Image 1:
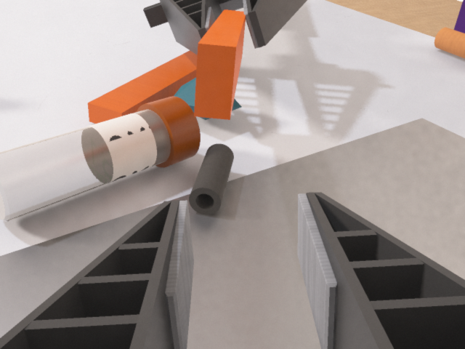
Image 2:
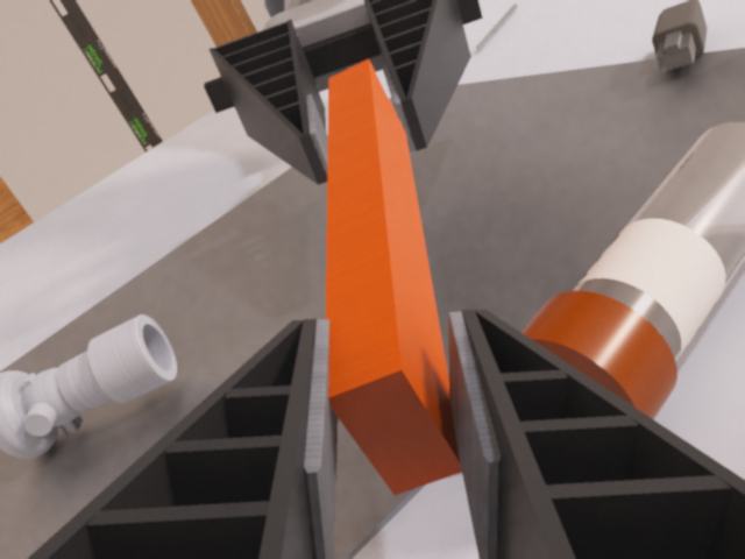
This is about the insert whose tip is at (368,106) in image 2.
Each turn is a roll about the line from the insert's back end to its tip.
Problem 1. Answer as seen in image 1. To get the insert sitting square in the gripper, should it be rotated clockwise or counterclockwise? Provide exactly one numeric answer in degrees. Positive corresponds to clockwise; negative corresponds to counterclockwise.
-23
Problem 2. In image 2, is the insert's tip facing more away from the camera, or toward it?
away
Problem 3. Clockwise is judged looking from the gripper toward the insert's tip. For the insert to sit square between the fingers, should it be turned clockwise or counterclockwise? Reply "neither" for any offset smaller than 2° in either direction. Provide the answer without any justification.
clockwise
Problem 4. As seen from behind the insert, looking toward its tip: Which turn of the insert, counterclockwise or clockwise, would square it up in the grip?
clockwise
